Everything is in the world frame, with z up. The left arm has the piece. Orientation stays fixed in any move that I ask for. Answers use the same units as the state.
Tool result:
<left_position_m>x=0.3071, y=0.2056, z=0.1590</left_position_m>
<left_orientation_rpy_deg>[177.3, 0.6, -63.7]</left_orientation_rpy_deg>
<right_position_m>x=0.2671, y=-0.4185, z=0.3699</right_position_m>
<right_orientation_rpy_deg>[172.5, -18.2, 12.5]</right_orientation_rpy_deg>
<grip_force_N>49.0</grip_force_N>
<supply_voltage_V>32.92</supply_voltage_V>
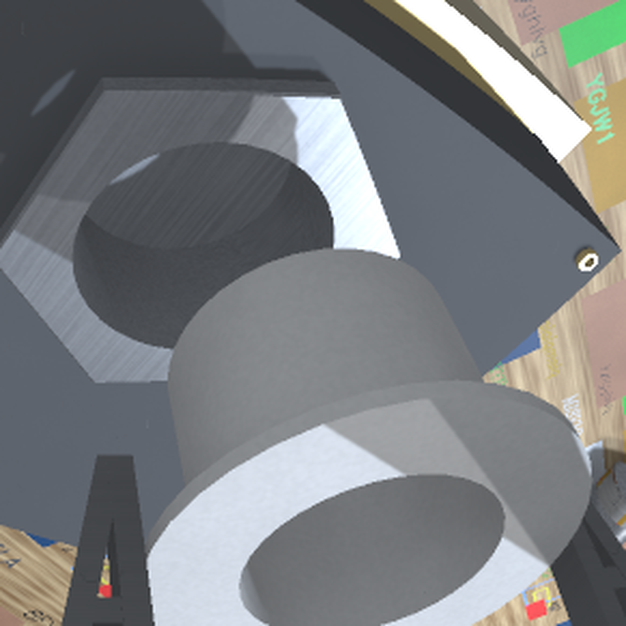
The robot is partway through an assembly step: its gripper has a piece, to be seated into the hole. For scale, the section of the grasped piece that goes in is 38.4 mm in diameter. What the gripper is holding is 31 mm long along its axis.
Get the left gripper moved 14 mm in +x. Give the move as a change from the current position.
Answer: x=0.0140, y=0.0000, z=0.0000
